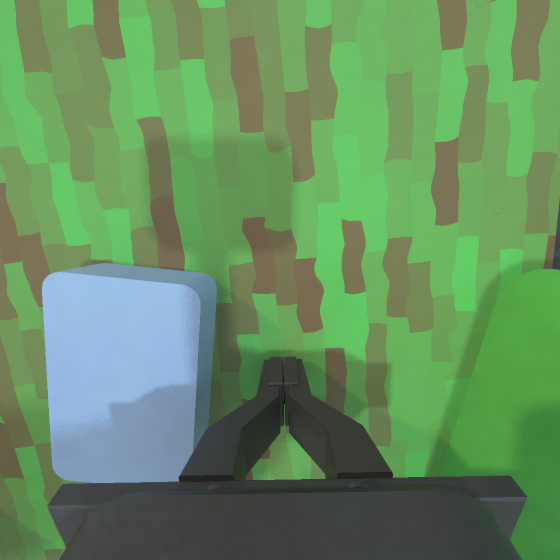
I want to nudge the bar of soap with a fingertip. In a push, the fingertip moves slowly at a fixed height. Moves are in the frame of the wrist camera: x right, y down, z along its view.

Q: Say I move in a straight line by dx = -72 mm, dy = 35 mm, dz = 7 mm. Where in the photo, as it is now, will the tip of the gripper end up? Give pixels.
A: [135, 444]

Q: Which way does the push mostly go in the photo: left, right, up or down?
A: left

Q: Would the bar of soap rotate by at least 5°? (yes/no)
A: yes
